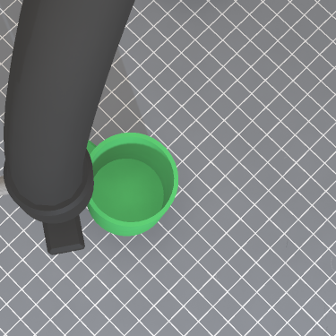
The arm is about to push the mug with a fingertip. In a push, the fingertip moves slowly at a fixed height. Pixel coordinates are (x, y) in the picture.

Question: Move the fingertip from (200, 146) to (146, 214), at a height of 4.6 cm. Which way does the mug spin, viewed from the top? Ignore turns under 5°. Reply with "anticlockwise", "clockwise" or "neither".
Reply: clockwise
